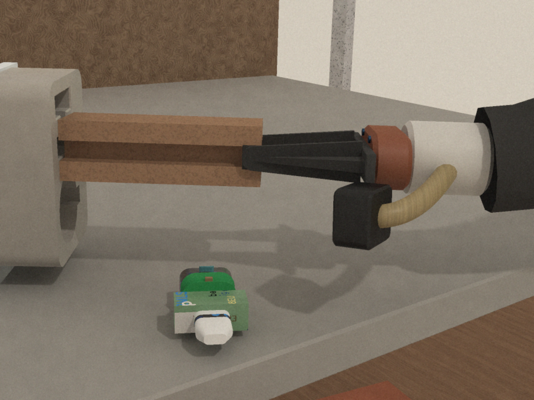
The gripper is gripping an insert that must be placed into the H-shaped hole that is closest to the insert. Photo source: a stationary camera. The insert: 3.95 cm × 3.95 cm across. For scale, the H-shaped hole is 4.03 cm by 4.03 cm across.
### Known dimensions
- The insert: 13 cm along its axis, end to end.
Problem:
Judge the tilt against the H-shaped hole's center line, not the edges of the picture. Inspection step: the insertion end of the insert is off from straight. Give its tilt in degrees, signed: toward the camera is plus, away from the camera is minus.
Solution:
-2°

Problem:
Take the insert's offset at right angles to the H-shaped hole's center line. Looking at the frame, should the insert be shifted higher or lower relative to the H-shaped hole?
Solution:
Higher
